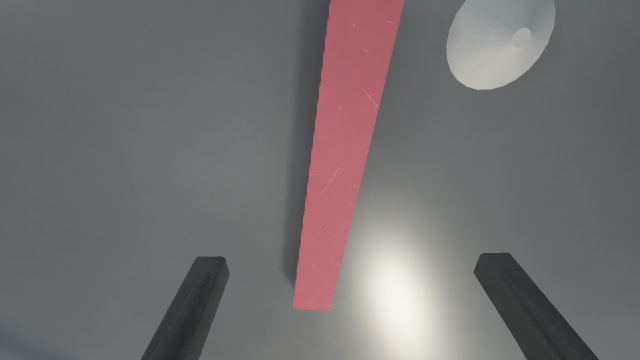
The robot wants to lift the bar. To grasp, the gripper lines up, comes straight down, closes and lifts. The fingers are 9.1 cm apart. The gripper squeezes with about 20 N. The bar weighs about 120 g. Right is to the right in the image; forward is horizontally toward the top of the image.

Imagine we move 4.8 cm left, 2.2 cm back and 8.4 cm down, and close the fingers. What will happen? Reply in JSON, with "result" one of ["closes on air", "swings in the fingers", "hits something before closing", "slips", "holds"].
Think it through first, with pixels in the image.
Open fingertips: [201, 193] and [333, 191]
Their height above the table: 0.4 cm
Way in: a finger hits the bar at [335, 207].
Answer: {"result": "hits something before closing"}

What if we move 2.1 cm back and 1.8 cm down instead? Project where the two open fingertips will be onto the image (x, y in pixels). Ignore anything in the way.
[247, 267] and [442, 264]

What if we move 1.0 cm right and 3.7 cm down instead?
[270, 207] and [457, 204]

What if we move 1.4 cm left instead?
[189, 266] and [437, 263]

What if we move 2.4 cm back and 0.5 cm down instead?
[241, 294] and [453, 292]
